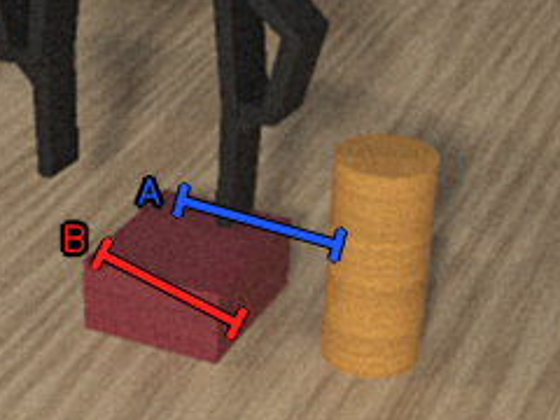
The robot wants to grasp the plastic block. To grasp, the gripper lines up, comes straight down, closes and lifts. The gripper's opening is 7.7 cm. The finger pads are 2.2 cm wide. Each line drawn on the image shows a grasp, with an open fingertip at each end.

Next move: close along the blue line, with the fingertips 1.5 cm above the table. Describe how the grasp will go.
The fingers miss it, and close on air.
